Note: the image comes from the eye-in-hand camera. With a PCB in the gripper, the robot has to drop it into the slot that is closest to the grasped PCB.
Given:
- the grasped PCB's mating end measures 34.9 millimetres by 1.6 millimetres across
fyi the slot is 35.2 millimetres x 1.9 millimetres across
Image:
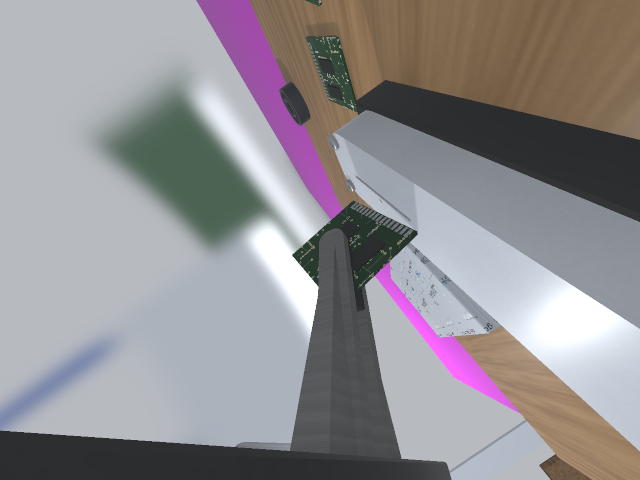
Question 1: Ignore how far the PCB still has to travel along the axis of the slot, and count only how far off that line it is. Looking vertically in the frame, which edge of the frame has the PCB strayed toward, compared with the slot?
The bottom edge

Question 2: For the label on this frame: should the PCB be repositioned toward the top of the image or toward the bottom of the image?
Top

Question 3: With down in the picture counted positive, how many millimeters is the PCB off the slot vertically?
6.8 mm

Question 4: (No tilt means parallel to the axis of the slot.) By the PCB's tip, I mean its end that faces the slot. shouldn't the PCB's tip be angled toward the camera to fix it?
yes

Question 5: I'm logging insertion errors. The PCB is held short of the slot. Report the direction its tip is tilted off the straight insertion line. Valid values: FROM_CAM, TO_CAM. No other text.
FROM_CAM

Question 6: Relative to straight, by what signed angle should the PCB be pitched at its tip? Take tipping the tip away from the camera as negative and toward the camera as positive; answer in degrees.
+7°

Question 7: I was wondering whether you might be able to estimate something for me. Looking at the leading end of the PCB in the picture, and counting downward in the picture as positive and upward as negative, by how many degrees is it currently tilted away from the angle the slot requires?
-7°

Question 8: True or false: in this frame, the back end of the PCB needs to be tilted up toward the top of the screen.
True

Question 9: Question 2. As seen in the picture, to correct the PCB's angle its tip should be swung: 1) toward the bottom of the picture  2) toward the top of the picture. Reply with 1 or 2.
1

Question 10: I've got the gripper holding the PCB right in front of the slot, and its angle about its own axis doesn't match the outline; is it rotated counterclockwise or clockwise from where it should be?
It's rotated 8° counterclockwise from where it should be.

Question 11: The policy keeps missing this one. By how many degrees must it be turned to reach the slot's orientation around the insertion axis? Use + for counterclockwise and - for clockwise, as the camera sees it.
-8°

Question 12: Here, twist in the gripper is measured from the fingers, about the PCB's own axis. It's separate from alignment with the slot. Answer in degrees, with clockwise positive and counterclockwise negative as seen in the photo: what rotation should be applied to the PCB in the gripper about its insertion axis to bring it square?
-3°

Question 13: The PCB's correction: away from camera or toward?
Toward the camera.

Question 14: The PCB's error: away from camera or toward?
Away from the camera.
